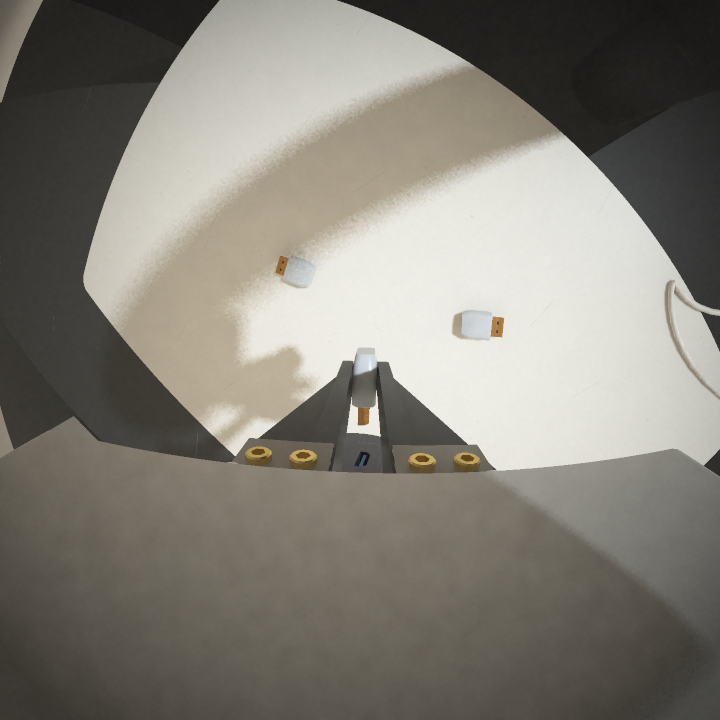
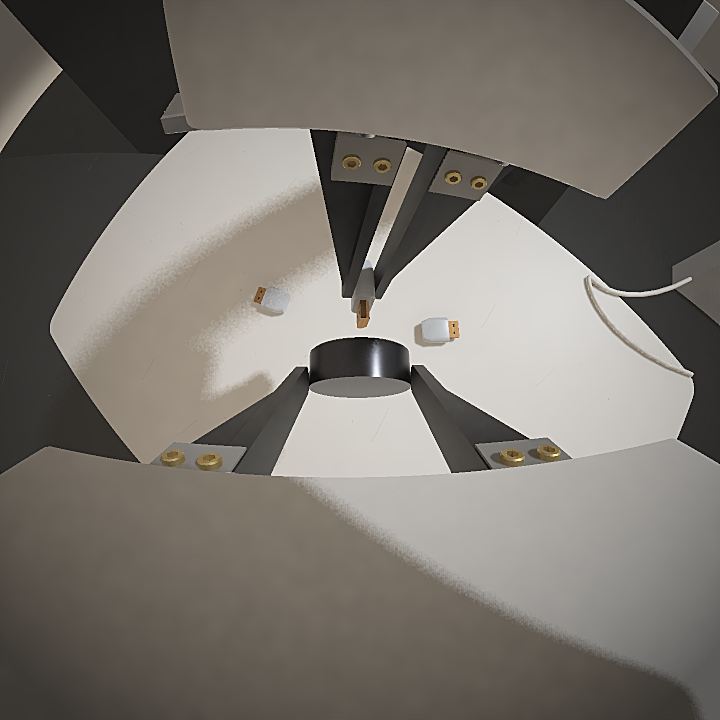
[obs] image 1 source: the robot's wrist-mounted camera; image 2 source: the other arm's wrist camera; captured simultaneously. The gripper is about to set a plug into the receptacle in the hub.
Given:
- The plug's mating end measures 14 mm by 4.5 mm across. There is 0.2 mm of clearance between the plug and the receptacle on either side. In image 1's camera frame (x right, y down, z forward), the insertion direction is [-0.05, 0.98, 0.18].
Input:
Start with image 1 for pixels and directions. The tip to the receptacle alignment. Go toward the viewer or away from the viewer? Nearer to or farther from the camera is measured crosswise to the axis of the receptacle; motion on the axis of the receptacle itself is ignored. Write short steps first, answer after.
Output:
Image 1: tip at [363, 419], receptacle at [362, 459]
Image 2: tip at [363, 323], receptacle at [368, 349]
Let g be the gap along the axis, d the offset away from image 1's camera, and s the offset to the right in image 1
s ≈ -0.6 mm
In image 1 it looks 17.2 mm out along the axis: 0.89 g + 0.46 d = 17.2
In image 2 it looks 12.4 mm out along the axis: 0.95 g - 0.31 d - 0.06 s = 12.4
Solving: g = 15.5 mm, d = 7.5 mm
=> toward

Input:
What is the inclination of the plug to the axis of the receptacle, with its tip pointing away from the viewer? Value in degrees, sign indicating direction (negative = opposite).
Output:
2

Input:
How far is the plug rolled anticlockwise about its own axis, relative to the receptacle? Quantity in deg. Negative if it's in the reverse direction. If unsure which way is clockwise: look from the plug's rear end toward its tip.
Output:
8
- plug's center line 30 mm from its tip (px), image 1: [365, 351]
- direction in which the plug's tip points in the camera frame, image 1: [-0.02, 0.98, 0.21]
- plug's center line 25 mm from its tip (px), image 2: [361, 276]
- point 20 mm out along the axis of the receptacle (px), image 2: [367, 307]
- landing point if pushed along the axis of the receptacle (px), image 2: [364, 354]
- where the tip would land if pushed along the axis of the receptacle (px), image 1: [362, 451]

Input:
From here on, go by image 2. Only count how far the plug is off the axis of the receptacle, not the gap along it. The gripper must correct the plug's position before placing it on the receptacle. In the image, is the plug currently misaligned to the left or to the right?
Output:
To the left

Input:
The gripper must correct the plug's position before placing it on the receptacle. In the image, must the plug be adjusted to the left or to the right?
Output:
To the right
